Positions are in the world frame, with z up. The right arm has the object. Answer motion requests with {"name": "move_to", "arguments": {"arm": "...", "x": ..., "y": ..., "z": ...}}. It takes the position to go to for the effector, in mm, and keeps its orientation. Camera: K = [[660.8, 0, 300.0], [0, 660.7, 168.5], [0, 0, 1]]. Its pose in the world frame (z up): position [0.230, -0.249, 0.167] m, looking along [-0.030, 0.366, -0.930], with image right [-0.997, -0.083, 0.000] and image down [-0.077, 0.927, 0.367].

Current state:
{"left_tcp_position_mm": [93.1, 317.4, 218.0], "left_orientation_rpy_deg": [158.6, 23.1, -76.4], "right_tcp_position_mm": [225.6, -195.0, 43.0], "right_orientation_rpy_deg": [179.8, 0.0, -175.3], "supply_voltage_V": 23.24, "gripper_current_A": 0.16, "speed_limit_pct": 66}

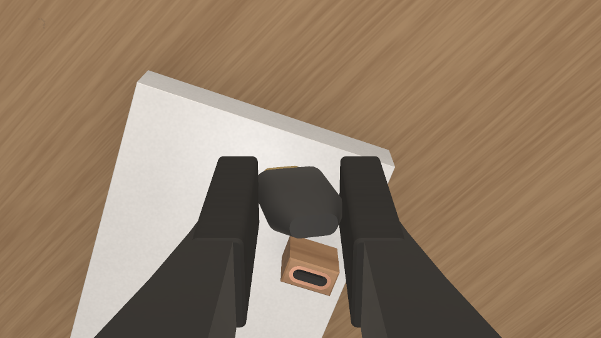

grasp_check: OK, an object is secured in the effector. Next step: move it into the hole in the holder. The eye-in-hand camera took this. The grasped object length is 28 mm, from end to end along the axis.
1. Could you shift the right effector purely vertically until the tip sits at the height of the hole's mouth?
{"name": "move_to", "arguments": {"arm": "right", "x": 225.6, "y": -195.0, "z": 37.6}}
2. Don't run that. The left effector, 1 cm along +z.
{"name": "move_to", "arguments": {"arm": "left", "x": 93.1, "y": 317.4, "z": 228.0}}
